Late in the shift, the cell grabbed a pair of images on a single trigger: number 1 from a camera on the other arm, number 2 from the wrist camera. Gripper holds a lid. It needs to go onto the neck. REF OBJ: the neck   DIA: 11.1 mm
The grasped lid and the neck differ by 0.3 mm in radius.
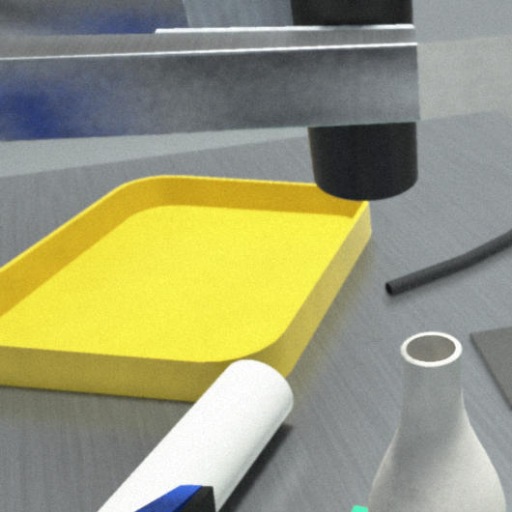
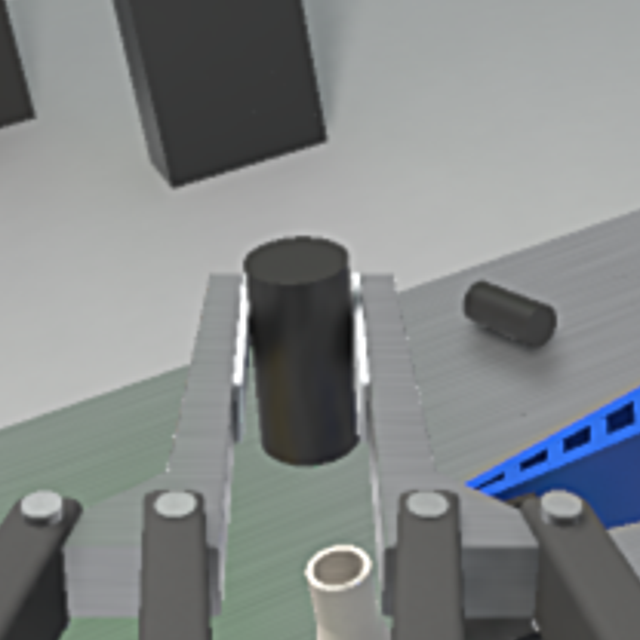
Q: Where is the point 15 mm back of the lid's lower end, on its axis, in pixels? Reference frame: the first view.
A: (358, 78)
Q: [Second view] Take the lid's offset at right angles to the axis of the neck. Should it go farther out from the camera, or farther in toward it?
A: Farther out from the camera, 9 mm.
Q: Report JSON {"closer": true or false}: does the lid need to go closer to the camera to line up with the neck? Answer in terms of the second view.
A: {"closer": false}
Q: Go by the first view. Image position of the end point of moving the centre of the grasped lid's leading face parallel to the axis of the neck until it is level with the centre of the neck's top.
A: (381, 353)
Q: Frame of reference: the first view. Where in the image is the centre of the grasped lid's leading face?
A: (366, 177)
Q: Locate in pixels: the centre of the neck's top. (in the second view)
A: (338, 567)
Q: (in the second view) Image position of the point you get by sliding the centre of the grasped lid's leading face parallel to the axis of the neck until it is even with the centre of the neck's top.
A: (344, 602)
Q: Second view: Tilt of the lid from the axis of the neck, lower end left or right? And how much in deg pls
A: 6° left
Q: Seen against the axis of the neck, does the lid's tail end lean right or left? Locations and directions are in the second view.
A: right
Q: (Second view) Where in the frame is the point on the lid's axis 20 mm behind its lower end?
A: (301, 326)
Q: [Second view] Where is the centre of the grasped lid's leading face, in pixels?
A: (310, 438)
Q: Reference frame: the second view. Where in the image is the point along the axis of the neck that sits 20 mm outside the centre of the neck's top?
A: (318, 471)
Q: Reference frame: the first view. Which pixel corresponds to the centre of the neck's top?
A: (431, 348)
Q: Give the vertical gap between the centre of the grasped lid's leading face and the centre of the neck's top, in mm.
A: 33
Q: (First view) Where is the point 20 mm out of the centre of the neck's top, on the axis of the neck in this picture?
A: (427, 248)
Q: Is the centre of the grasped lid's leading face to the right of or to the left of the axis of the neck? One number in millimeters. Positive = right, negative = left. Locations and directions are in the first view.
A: -9
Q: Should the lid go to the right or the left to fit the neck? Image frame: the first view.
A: It should go to the right.
